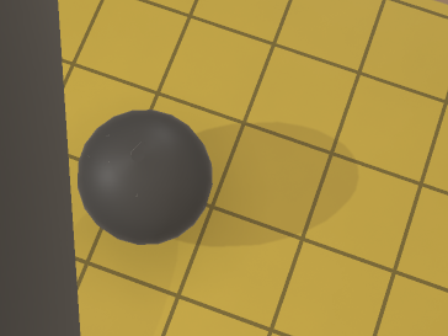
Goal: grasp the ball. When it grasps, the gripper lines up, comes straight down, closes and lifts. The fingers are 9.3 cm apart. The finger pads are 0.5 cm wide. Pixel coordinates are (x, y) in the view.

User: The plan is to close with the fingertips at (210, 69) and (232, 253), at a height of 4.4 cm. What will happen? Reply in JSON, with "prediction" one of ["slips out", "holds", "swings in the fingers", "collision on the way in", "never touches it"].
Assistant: {"prediction": "never touches it"}
